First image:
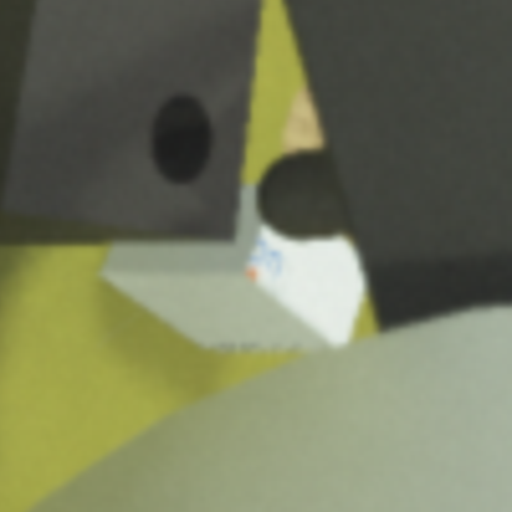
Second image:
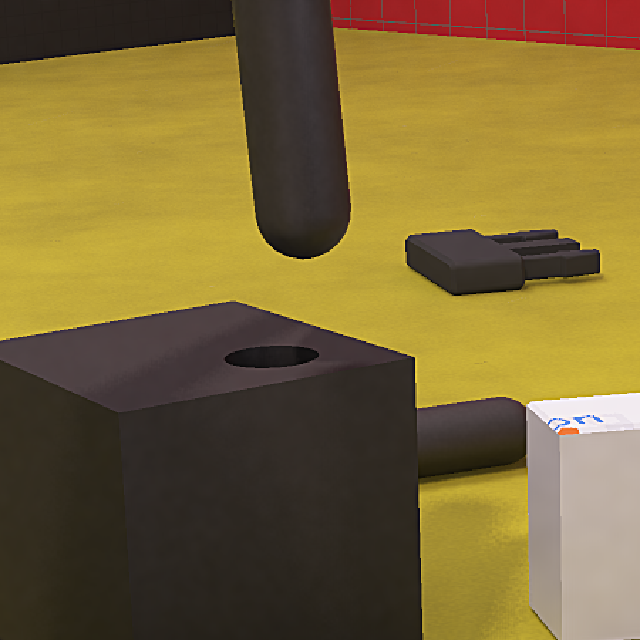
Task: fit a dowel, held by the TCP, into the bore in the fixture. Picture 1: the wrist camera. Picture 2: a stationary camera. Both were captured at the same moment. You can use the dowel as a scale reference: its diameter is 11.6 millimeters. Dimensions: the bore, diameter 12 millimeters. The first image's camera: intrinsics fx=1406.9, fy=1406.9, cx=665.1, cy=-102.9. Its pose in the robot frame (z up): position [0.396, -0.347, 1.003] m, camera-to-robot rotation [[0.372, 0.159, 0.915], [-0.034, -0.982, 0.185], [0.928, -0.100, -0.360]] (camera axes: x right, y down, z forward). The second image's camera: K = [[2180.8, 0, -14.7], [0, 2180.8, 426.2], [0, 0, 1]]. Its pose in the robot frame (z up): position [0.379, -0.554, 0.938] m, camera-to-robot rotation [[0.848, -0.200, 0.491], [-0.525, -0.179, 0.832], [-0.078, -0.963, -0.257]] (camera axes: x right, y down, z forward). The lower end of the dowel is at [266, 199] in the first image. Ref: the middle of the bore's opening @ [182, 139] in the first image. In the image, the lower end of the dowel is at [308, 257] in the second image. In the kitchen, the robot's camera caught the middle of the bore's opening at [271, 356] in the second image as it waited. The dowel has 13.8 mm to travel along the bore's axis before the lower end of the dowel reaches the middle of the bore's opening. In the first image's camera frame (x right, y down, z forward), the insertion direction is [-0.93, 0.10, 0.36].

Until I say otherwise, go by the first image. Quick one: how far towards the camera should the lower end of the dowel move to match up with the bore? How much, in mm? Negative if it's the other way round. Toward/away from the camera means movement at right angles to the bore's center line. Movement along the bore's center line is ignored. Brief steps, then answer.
The first image: tip at [266, 199], bore at [182, 139]
The second image: tip at [308, 257], bore at [271, 356]
Let g be the gap along the axis, d the offset away from the first image's camera, and s the offset downward in the first image
s ≈ 8.1 mm
In the first image it looks 10.2 mm out along the axis: 0.76 g + 0.65 d - 0.02 s = 10.2
In the second image it looks 5.0 mm across the axis (right is positive): 0.78 d + 0.63 s = 5.0
Solving: g = 13.7 mm, d = -0.1 mm
So: -0.1
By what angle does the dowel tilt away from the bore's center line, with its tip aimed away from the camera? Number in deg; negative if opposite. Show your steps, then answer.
Tip at [266, 199]
10 mm back along its center line: [331, 192]
If it were straight, that would be at [332, 197]
The difference has a component of 1.1 px closer to the camera
At about 4.71 px/mm, that's 1.1 / 4.71 = 0.2 mm
Its back end leans asin(0.2 / 10) = 1° that way, so its tip points farther from the camera
So: 1
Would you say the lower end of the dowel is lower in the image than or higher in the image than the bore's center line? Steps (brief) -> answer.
Tip at [266, 199], bore at [182, 139]
Gap along the axis ≈ 13.8 mm
Pushed straight in, it lands at [180, 202]
Its miss has a component of 62.8 px down in the image
Scale that way ≈ 7.71 px/mm
Offset = 62.8 / 7.71 = 8.1 mm
So: Lower
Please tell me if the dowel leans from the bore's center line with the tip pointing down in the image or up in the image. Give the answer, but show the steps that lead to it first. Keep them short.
Tip at [266, 199]
10 mm back along its center line: [331, 192]
If it were straight, that would be at [332, 197]
The difference has a component of 5.7 px up in the image
At about 8.15 px/mm, that's 5.7 / 8.15 = 0.7 mm
Its back end leans asin(0.7 / 10) = 4° that way, so its tip points down in the image
So: Down
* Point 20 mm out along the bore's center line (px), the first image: [308, 133]
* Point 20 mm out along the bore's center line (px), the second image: [264, 200]
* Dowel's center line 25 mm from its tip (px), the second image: [286, 51]
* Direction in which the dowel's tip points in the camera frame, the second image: [0.14, 0.97, 0.21]
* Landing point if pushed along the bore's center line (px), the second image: [312, 366]
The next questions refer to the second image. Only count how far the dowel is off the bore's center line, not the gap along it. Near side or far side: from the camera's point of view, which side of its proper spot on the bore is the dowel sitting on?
Near side
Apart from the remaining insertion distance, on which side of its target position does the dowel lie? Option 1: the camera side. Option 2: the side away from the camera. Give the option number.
1
